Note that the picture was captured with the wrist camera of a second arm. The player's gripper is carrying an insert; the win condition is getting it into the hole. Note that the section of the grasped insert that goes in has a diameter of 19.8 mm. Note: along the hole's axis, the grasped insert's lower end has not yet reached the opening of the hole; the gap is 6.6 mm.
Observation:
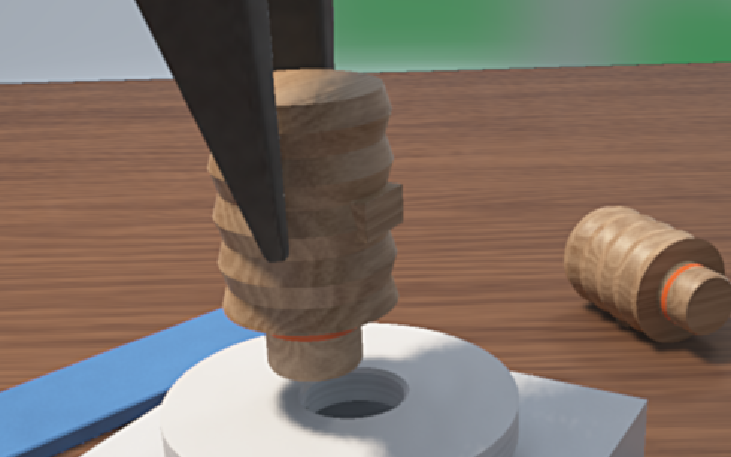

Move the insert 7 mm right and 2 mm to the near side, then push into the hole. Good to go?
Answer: Yes. It's already straight, so go ahead.
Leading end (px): [315, 360]
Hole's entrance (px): [353, 391]
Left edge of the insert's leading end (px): [270, 363]
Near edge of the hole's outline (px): [356, 416]
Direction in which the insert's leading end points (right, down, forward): [0.03, 0.92, 0.38]
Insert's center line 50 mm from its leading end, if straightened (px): [299, 120]
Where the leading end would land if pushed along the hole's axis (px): [317, 389]
